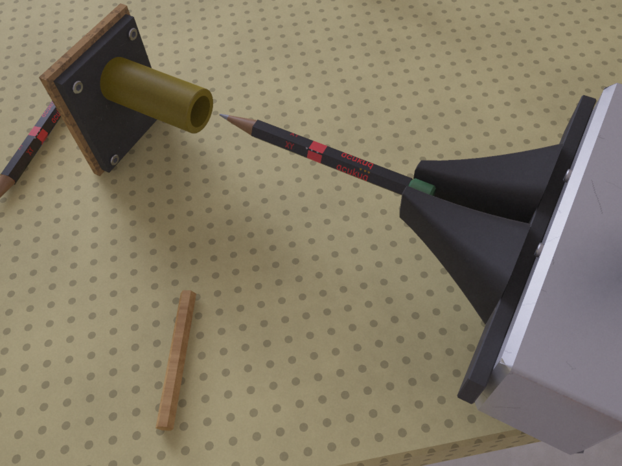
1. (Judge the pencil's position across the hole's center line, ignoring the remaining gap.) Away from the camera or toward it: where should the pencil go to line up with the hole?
Away from it
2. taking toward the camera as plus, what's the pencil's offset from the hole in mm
+2.6 mm
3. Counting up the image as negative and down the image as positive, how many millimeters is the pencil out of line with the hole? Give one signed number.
-1.9 mm
